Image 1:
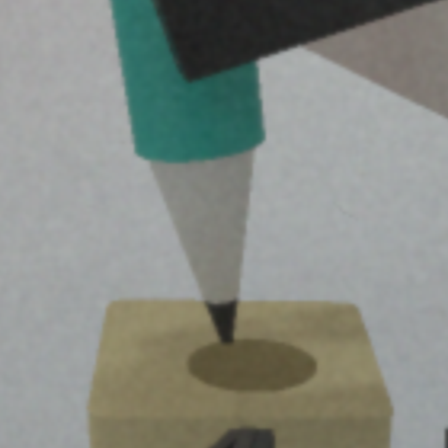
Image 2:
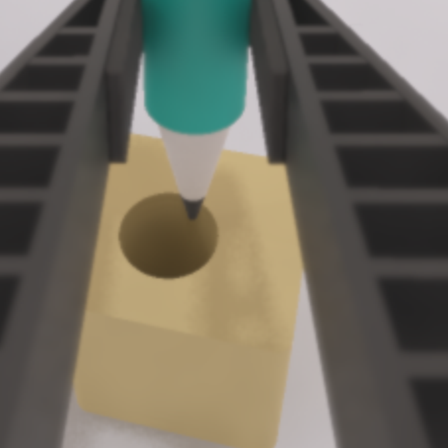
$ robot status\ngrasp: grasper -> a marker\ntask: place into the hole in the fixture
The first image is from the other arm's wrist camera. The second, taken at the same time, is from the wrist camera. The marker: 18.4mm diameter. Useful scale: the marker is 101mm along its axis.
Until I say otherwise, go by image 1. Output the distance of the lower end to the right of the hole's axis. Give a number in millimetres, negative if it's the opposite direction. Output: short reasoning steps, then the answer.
Lower end at (227, 342), hole at (252, 364)
Gap along the axis ≈ 1.9 mm
Pushed straight in, it lands at (227, 353)
Its miss has a component of 25.5 px to the left
Scale that way ≈ 6.51 px/mm
Offset = 25.5 / 6.51 = 3.9 mm
=> -3.9
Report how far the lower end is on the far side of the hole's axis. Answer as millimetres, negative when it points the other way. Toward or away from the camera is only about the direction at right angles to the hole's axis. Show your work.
Image 1: lower end at (227, 342), hole at (252, 364)
Image 2: lower end at (192, 216), hole at (168, 233)
Let g be the gap along the axis, d the offset away from image 1's camera, and s the offset to the right in image 1
s ≈ -3.9 mm
In image 1 it looks 3.3 mm out along the axis: 0.91 g + 0.41 d + 0.01 s = 3.3
In image 2 it looks 4.9 mm across the axis (right is positive): 0.96 d - 0.3 s = 4.9
Solving: g = 1.9 mm, d = 3.9 mm
=> 3.9
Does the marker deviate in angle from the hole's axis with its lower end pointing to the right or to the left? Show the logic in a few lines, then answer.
Lower end at (227, 342)
30 mm back along its center line: (200, 146)
If it were straight, that would be at (228, 144)
The difference has a component of 27.8 px to the left
At about 7.15 px/mm, that's 27.8 / 7.15 = 3.9 mm
Its tail end leans asin(3.9 / 30) = 7° that way, so its lower end points to the right
=> right
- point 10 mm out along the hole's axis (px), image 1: (253, 302)
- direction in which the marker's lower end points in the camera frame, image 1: [0.08, 0.85, 0.52]
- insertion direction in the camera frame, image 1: [-0.05, 0.87, 0.50]
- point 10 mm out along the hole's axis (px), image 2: (167, 204)
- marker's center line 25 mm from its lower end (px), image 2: (194, 122)
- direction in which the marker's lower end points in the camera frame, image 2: [0.01, 0.83, 0.56]
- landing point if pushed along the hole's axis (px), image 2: (192, 222)
